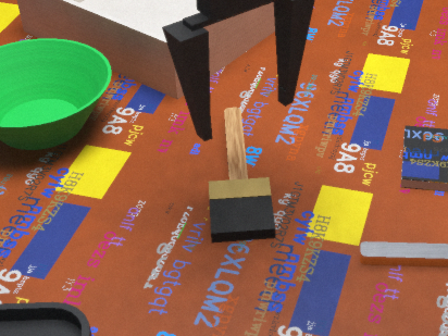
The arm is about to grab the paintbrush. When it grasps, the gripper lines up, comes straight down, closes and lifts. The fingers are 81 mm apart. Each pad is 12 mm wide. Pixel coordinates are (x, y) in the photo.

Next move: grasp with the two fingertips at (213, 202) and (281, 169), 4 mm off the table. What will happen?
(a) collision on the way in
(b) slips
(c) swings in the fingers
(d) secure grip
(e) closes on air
a
